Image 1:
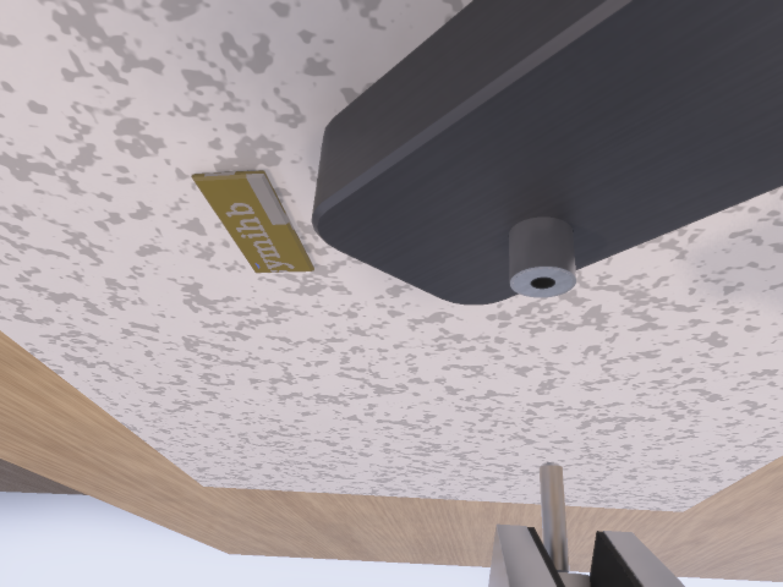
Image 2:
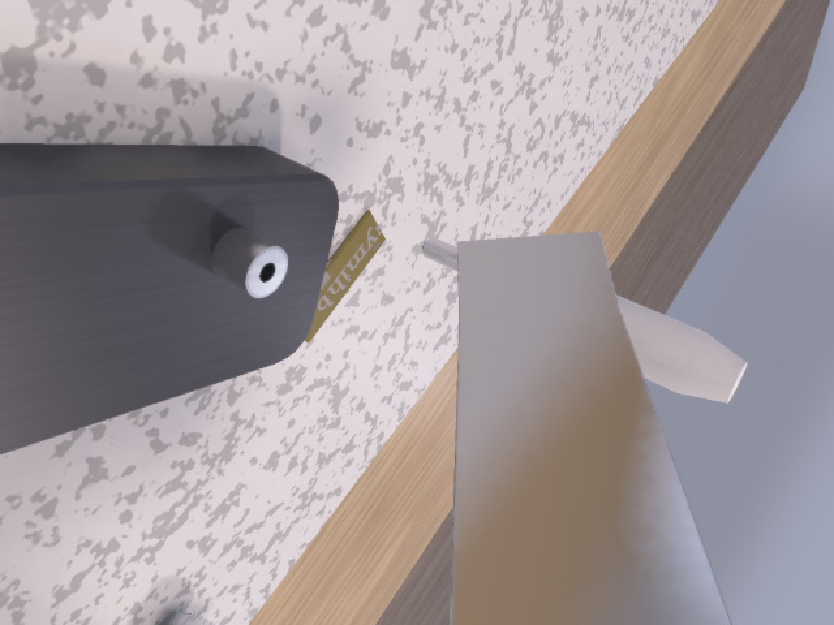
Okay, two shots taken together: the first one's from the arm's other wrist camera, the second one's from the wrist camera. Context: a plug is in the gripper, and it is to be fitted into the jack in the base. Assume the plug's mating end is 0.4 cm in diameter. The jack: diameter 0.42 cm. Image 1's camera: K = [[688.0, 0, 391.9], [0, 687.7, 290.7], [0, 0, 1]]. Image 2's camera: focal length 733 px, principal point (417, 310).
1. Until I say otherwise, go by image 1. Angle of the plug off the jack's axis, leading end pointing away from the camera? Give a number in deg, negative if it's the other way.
-1
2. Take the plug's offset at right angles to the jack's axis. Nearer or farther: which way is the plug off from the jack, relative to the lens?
Farther
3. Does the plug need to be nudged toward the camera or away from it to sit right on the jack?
Toward it
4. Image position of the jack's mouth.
(542, 282)
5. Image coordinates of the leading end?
(550, 464)
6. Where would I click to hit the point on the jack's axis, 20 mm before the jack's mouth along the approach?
(548, 395)
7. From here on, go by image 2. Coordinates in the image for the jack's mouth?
(267, 272)
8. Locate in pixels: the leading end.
(426, 245)
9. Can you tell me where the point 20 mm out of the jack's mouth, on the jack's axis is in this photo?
(344, 316)
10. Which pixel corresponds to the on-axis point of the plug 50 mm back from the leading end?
(690, 362)
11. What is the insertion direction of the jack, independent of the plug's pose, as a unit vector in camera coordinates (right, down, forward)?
[-0.79, -0.42, 0.45]
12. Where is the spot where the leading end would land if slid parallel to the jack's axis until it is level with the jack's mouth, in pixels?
(323, 196)
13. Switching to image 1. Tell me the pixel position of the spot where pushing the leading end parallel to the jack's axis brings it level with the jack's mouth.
(544, 330)
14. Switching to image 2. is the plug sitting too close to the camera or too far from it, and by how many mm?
too far from the camera, 5 mm
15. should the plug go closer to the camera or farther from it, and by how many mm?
closer to the camera, 5 mm
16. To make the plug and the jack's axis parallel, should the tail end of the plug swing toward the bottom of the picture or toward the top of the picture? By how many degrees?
down, 2°
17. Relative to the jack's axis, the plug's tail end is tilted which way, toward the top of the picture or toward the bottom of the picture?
up
